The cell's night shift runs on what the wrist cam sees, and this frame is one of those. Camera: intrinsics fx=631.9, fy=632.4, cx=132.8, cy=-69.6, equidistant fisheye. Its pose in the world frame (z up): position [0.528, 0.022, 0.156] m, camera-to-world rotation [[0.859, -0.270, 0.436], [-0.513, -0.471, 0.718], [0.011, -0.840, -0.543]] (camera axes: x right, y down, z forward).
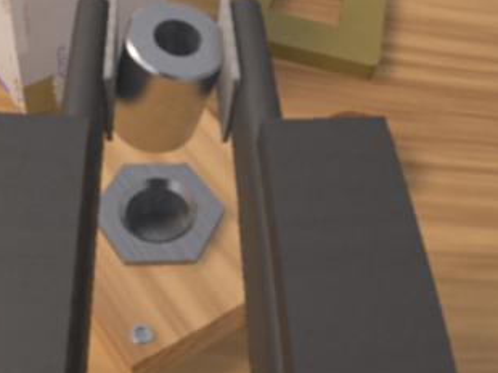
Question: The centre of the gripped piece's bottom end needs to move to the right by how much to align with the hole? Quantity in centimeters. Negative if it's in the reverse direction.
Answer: 0.2
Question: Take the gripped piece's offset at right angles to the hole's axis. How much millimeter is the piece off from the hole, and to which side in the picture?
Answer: 2 mm to the left
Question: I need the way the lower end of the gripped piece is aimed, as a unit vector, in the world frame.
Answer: [-0.08, 0.16, -0.98]
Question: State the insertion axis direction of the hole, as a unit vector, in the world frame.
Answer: [0.00, 0.00, -1.00]
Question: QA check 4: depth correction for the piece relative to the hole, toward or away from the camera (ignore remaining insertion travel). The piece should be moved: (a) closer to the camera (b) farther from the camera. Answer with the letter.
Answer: b
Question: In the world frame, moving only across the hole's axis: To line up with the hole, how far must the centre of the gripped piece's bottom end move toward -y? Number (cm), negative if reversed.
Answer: -1.0
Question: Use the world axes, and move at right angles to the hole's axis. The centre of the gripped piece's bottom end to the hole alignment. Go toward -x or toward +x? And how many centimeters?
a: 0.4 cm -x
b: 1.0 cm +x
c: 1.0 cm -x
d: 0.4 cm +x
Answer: b
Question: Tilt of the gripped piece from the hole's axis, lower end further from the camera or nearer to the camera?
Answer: further
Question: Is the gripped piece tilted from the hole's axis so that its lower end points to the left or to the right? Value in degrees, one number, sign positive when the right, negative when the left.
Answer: -9
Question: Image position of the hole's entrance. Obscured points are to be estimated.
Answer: [157, 209]
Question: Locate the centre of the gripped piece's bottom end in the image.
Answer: [152, 115]
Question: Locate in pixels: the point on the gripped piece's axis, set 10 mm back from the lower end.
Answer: [164, 78]
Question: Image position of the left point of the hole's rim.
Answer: [125, 207]
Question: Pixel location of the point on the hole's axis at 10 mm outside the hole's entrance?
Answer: [159, 187]
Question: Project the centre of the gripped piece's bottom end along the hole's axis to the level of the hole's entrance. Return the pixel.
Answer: [144, 259]
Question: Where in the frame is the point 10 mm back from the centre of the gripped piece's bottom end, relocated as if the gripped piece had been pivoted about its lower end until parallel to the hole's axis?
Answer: [154, 73]
